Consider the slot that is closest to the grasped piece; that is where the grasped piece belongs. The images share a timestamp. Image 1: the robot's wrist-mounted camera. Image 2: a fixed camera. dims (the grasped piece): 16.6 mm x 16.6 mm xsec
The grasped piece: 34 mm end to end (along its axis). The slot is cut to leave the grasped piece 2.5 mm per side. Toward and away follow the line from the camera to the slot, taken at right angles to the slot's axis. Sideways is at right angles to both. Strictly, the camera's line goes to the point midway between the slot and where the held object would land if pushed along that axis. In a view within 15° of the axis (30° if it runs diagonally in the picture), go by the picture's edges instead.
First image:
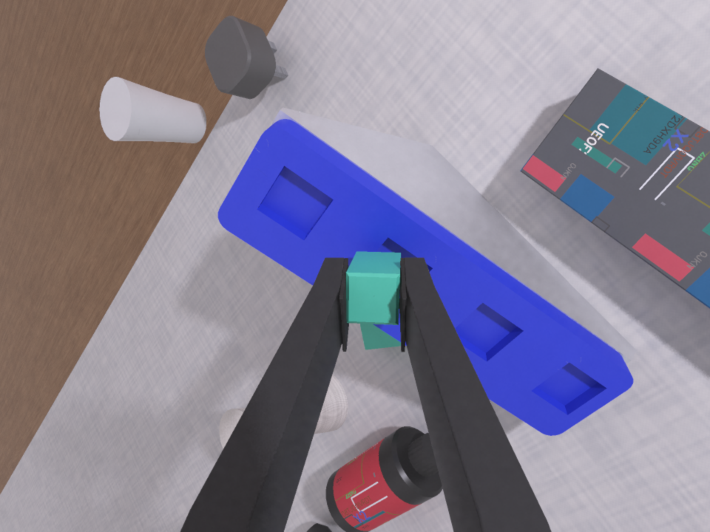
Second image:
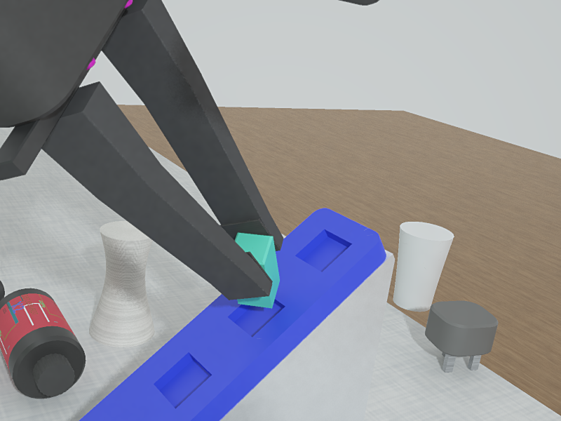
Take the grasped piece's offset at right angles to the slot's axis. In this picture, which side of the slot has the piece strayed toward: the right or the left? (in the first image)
It has strayed toward the left.

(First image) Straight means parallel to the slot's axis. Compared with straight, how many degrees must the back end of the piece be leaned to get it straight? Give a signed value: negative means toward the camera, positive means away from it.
+16.8°

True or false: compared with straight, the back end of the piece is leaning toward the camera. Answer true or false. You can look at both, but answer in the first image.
true

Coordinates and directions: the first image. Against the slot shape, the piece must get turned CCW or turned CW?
CW

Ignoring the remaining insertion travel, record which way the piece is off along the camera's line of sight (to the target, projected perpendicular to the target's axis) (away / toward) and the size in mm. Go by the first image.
Toward, 2.7 mm

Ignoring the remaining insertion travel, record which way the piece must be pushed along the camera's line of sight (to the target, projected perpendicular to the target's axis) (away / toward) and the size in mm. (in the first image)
Away, 2.7 mm
